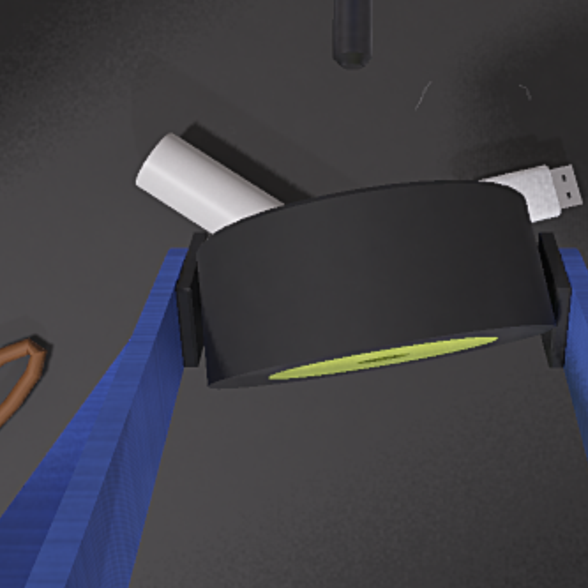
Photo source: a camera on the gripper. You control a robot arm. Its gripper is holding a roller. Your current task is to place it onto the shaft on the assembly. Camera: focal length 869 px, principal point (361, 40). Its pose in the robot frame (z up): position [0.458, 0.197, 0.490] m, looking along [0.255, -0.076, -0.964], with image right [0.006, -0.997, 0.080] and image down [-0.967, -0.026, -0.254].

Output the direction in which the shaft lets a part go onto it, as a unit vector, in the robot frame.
[1.00, 0.00, -0.06]
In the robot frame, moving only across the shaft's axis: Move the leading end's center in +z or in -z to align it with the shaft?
-z
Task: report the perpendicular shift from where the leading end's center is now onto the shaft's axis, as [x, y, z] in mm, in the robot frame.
[-0.1, 1.6, -2.2]
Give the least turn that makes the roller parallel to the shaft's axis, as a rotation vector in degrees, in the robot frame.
[-1, -6, -9]
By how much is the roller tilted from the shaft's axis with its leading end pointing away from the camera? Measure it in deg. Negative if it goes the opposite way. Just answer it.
5.6
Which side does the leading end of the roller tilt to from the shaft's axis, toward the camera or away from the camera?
Away
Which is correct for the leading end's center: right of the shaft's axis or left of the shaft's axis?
Right
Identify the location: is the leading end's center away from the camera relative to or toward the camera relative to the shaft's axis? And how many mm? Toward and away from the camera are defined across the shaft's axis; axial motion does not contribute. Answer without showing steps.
2 mm toward
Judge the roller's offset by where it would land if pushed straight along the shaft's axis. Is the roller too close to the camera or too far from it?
Too close
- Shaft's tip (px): (352, 67)
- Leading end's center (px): (362, 227)
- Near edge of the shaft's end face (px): (352, 63)
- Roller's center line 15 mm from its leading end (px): (377, 320)
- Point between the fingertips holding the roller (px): (373, 268)
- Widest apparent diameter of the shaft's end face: 21 px
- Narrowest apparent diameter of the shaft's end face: 6 px
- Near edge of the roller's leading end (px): (360, 187)
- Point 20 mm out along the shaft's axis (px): (352, 179)
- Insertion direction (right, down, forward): [0.00, -0.95, 0.31]
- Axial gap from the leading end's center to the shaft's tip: 28 mm
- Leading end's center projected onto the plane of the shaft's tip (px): (362, 63)
